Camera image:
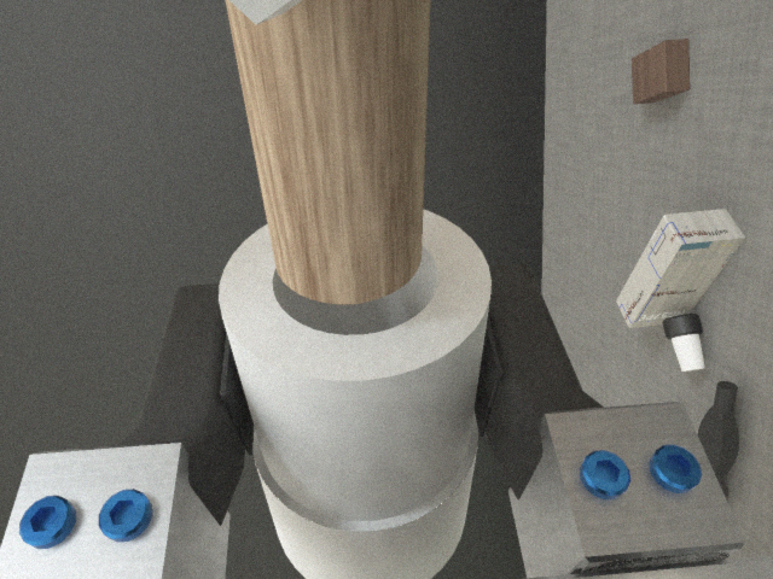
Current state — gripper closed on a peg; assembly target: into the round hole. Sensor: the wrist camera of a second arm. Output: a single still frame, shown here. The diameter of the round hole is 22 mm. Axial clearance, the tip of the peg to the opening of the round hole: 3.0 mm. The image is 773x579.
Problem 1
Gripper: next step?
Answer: Move the peg 0.002 m away from the viewer. Then slide it straight in.
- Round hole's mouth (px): (355, 274)
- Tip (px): (349, 265)
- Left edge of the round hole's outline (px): (272, 280)
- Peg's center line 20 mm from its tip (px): (338, 118)
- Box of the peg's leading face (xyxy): [293, 232, 405, 304]
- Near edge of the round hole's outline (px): (360, 334)
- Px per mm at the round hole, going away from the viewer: 4.9
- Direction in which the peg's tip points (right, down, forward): [0.01, 0.74, 0.68]
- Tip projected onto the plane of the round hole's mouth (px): (350, 283)
